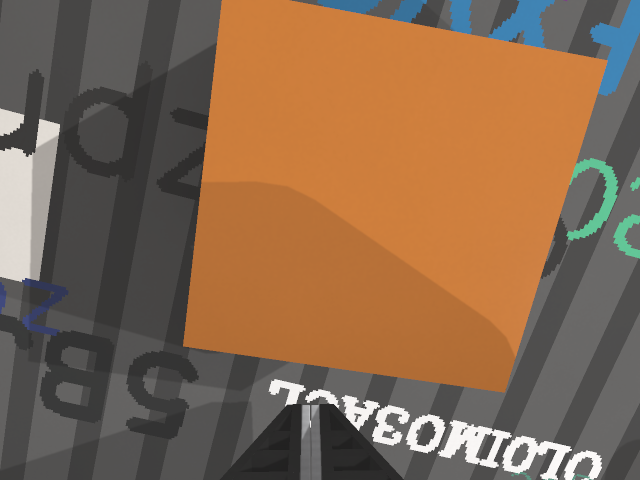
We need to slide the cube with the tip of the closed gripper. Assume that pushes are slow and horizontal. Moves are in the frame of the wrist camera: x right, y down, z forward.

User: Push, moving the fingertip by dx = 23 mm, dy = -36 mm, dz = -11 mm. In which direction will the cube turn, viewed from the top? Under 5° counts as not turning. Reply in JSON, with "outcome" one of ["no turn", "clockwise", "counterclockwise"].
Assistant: {"outcome": "counterclockwise"}
